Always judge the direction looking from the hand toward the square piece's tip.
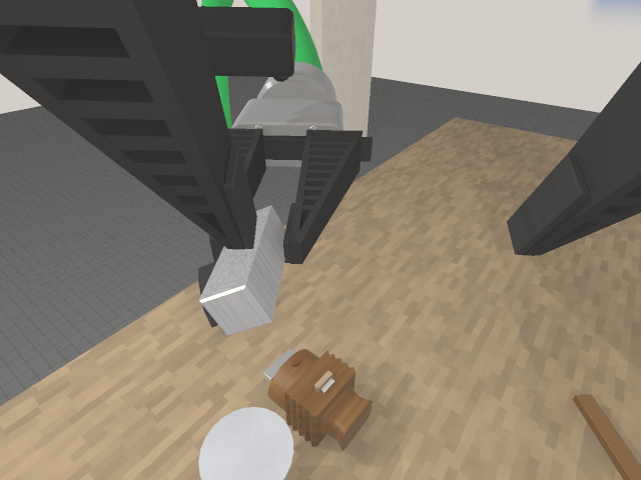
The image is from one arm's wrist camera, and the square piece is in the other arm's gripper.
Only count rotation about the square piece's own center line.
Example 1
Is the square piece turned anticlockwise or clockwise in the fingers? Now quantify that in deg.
24.0° clockwise
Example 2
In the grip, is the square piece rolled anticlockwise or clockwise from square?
Clockwise
